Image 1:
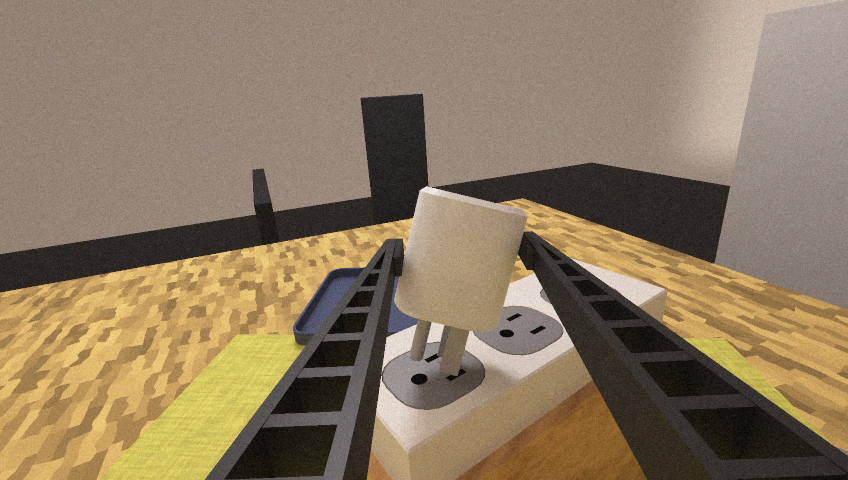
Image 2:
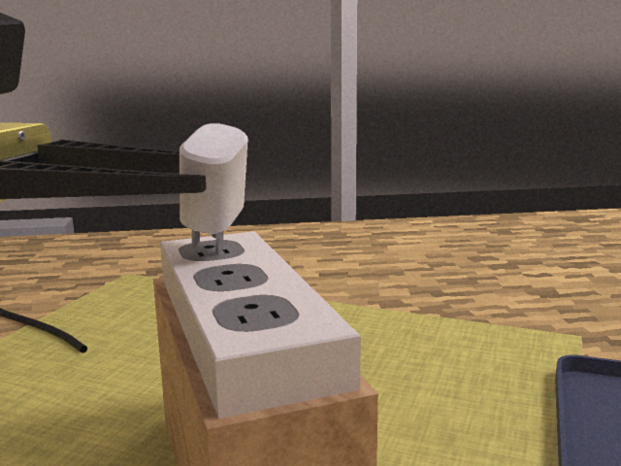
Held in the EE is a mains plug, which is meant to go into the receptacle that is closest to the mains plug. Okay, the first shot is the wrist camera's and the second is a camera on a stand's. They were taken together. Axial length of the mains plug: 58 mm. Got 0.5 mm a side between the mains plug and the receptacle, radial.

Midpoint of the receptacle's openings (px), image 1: [433, 371]
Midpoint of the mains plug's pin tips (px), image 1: [432, 362]
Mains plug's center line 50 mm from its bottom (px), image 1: [467, 222]
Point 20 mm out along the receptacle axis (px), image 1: [429, 322]
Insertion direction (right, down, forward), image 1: [0.06, 0.94, 0.34]
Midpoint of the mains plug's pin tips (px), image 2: [211, 242]
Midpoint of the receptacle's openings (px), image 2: [211, 249]
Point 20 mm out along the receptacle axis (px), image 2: [209, 211]
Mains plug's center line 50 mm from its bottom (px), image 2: [214, 155]
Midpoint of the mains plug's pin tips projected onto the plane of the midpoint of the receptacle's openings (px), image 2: [211, 249]
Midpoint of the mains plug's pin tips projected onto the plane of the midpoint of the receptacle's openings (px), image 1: [432, 371]
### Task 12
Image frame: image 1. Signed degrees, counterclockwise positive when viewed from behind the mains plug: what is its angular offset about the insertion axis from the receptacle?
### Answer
-35
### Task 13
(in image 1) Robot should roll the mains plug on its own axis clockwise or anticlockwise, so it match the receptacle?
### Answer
anticlockwise
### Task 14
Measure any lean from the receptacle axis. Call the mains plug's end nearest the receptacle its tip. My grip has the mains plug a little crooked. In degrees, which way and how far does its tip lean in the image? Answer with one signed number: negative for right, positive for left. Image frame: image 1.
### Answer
17°
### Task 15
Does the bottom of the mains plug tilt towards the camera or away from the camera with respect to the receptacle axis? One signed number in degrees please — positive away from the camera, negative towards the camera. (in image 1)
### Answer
-12
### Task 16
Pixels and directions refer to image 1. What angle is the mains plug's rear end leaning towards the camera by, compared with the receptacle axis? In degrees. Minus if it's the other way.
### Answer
-12
